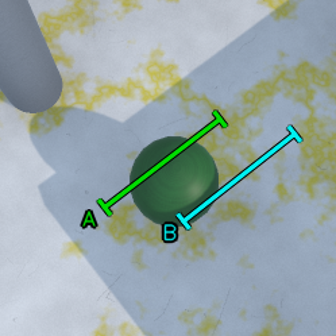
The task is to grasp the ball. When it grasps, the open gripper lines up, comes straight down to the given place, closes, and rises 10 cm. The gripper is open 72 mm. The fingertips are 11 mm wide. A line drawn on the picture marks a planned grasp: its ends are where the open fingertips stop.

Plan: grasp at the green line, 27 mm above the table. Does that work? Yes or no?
Yes
